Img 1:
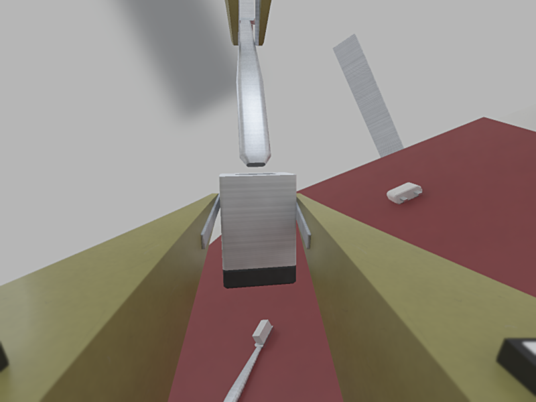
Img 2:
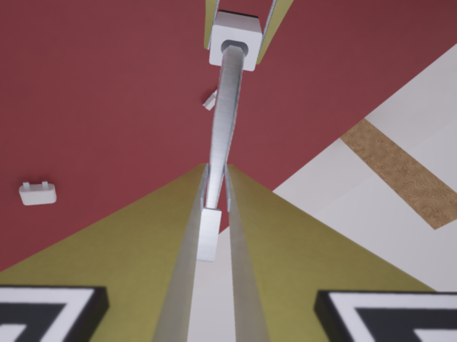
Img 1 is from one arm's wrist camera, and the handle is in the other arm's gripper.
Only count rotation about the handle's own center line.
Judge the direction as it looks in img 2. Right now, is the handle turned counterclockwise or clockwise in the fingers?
Clockwise
